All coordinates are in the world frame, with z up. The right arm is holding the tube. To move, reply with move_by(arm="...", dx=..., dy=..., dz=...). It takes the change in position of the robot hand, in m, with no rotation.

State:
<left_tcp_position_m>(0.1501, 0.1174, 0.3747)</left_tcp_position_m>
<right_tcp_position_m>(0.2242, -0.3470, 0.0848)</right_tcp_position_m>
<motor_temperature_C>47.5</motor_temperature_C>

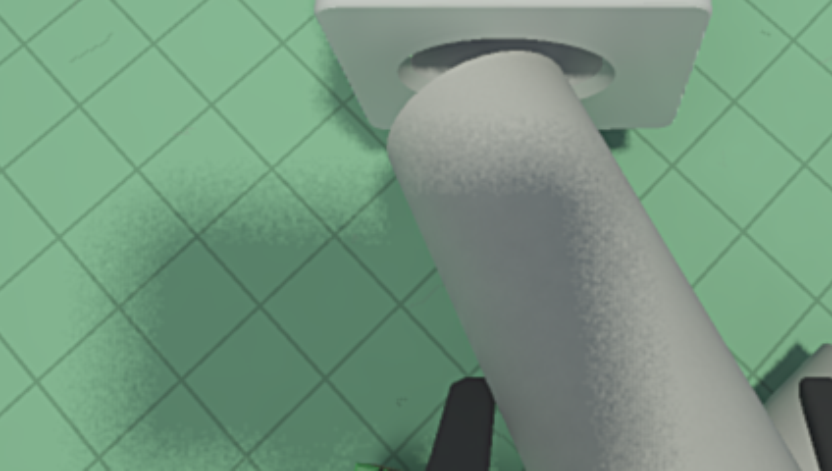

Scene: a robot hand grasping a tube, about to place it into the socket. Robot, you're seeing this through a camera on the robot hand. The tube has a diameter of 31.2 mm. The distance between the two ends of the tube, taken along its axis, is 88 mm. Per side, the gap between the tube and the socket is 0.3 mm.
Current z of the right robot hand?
0.0848 m
